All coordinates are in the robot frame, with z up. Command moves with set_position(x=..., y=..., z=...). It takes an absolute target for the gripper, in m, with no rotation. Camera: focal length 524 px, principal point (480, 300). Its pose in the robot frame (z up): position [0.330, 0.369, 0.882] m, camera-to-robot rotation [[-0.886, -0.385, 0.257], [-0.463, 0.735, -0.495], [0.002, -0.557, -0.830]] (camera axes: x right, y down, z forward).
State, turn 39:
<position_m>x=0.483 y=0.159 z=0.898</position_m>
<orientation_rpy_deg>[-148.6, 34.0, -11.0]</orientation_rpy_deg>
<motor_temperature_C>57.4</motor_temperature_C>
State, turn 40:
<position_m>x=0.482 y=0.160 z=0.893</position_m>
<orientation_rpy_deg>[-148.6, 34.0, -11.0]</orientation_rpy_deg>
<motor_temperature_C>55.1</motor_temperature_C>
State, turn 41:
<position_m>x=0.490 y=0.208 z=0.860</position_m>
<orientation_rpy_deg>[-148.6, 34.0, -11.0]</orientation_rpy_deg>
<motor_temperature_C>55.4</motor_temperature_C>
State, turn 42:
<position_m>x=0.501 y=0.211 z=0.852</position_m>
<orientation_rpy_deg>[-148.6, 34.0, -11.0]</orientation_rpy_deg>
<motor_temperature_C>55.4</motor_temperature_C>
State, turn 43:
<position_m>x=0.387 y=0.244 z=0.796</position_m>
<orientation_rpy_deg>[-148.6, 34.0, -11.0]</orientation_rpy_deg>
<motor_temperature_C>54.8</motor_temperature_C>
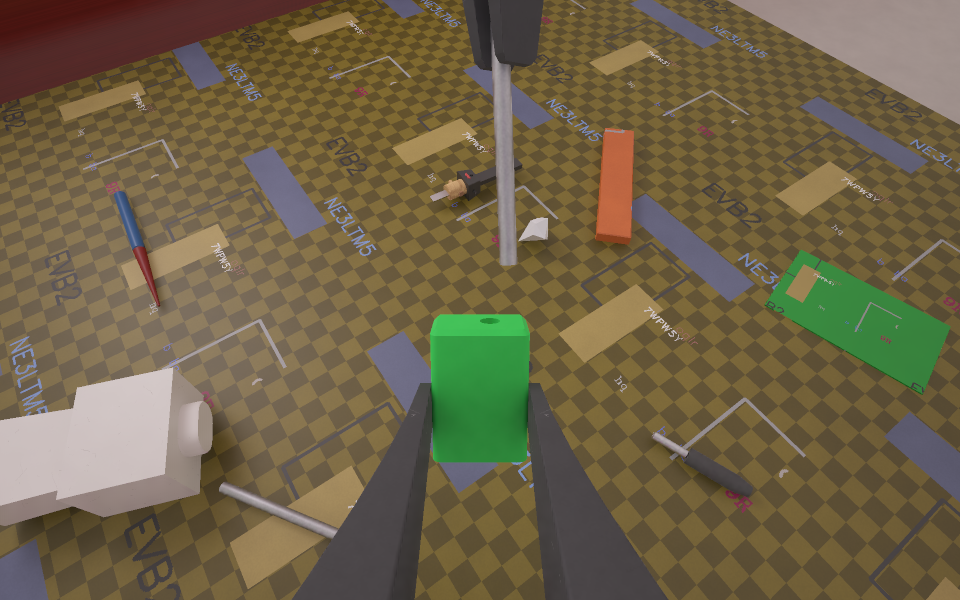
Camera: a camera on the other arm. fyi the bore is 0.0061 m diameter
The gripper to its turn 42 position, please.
set_position(x=0.501, y=0.211, z=0.852)
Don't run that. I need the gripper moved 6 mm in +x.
set_position(x=0.393, y=0.244, z=0.796)
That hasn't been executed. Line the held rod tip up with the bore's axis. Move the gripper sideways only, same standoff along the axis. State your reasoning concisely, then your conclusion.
Now at x=0.387 y=0.244 z=0.796
Move by x=0.003 y=0.006 z=0.003
x: 0.387 + 0.003 = 0.390
y: 0.244 + 0.006 = 0.250
z: 0.796 + 0.003 = 0.799
=> set_position(x=0.390, y=0.250, z=0.799)
